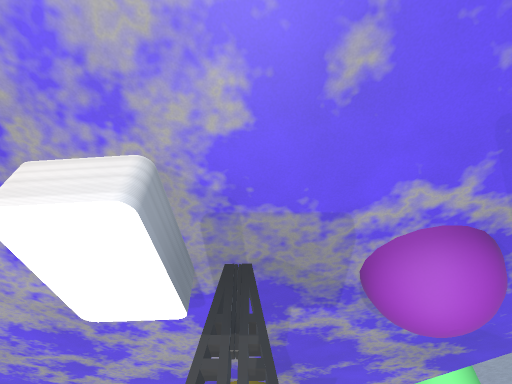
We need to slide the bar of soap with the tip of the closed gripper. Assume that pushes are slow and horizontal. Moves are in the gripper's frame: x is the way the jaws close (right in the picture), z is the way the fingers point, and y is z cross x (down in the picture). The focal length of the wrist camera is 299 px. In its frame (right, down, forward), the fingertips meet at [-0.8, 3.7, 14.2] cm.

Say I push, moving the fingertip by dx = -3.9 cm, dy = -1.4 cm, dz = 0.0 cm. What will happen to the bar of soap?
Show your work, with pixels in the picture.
The push goes from [238, 269] to [149, 251].
In the picture, it goes mostly left.
The center of mass is at [113, 251]. Projected to the push's height, it's at [115, 245].
The push's line passes through the center of mass.
Pushing left, through the center of mass, slides it with almost no turn.
Answer: It slides along with almost no turn.
